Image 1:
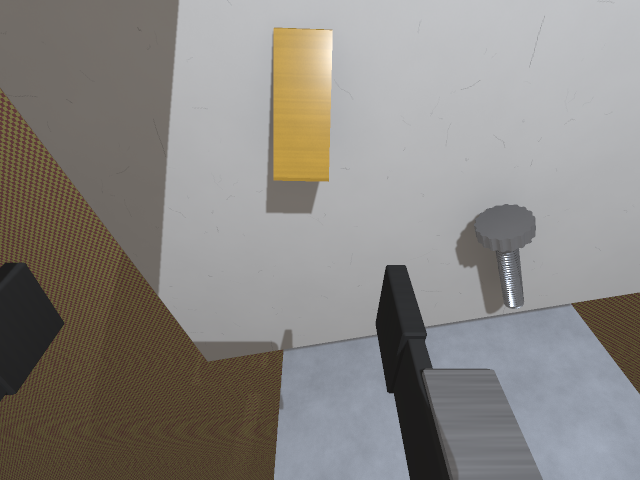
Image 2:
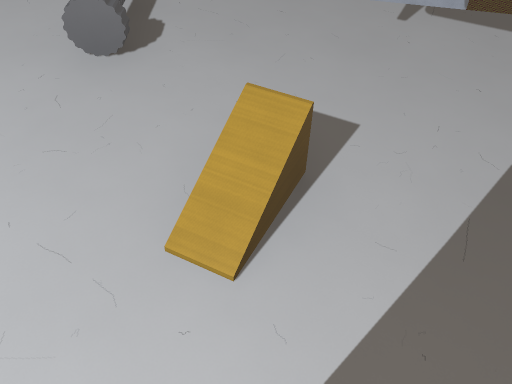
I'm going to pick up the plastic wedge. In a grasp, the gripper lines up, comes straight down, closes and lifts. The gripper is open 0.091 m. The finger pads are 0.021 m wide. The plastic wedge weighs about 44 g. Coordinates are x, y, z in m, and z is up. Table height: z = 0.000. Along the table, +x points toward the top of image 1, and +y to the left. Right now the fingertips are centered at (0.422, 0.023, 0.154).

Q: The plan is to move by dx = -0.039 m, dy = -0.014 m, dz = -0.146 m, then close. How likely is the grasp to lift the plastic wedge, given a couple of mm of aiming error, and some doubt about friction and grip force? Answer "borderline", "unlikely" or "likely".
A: unlikely
